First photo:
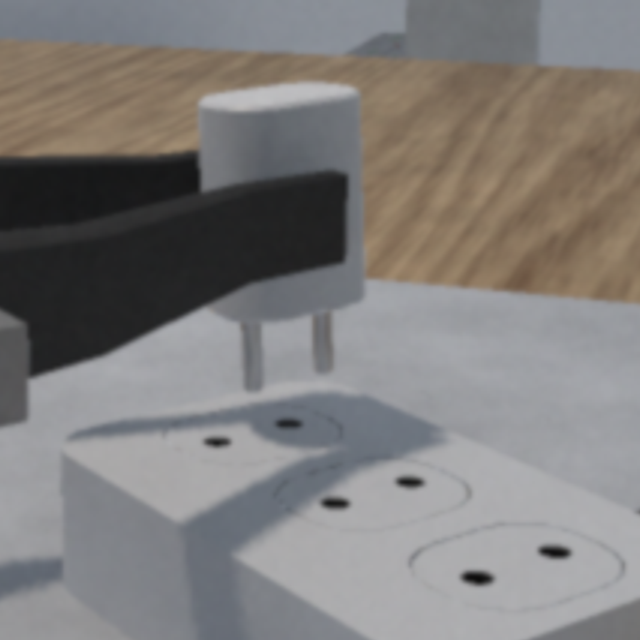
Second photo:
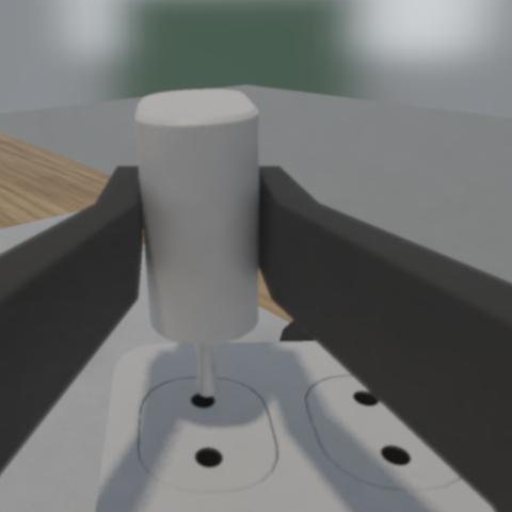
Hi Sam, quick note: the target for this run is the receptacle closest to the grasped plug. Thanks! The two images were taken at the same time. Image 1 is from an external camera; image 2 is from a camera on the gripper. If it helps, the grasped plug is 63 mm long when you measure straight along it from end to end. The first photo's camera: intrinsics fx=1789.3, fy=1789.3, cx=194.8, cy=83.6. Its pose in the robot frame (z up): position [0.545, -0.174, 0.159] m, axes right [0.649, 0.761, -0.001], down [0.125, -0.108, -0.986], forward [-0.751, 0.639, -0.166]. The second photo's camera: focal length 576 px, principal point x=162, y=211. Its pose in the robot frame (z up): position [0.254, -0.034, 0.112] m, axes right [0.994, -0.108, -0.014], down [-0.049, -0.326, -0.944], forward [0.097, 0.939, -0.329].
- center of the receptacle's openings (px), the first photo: x=253, y=432
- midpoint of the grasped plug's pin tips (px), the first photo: x=289, y=380
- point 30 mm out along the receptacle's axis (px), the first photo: x=254, y=297
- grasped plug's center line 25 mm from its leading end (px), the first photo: x=285, y=268
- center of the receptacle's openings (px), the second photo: x=205, y=426
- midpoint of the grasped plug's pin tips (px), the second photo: x=204, y=366
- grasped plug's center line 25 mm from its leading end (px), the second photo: x=200, y=271
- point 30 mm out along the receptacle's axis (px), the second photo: x=207, y=310
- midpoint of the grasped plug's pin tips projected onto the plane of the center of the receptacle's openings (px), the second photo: x=203, y=401
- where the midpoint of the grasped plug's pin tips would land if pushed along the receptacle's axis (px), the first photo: x=288, y=424
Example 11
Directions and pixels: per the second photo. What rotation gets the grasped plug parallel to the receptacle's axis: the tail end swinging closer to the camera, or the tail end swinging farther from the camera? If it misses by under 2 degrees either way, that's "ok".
ok
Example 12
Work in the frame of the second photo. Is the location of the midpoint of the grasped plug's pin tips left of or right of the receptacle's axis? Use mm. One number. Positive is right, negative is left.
0
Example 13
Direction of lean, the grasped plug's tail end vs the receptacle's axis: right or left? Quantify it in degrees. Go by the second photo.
2.3 degrees left
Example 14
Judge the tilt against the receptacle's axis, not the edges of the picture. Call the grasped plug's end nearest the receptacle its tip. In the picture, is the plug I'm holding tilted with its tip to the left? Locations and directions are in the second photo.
No
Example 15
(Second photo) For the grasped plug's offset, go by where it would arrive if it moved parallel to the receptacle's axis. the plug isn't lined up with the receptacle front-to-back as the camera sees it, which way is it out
back, away from the camera
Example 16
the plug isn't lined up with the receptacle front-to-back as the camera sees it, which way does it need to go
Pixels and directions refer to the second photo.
forward, toward the camera
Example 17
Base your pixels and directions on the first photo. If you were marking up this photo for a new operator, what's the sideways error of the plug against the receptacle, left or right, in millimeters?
Right, 8 mm
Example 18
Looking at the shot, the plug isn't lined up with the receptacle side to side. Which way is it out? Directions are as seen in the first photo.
Right
